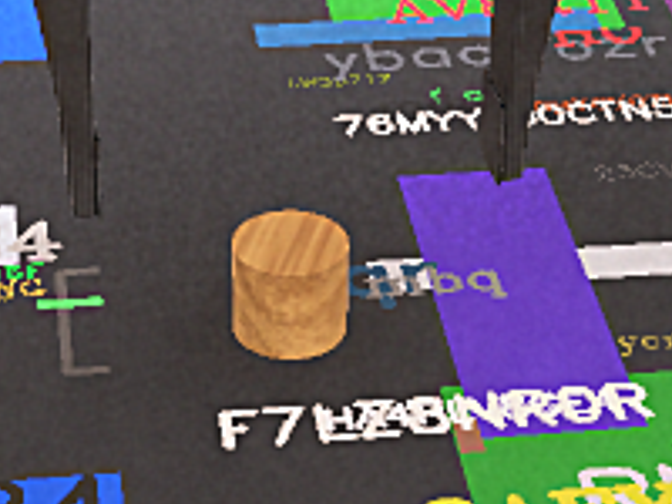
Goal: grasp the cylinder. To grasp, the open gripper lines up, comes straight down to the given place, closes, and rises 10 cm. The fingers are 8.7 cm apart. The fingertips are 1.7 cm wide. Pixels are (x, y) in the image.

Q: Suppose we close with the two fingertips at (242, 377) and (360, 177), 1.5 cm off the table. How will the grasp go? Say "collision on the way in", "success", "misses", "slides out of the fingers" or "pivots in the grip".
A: success
